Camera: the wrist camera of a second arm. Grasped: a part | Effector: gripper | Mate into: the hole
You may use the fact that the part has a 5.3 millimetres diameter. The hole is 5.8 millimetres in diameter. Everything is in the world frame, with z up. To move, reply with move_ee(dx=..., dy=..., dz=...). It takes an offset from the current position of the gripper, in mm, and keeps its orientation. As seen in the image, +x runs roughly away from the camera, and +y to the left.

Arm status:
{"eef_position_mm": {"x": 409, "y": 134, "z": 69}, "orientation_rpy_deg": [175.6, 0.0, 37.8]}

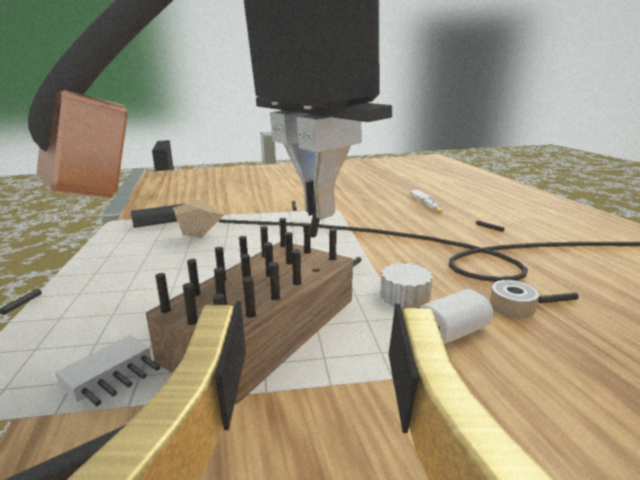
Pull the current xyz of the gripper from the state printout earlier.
{"x": 409, "y": 134, "z": 69}
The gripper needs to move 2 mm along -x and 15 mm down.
move_ee(dx=-2, dy=0, dz=-15)
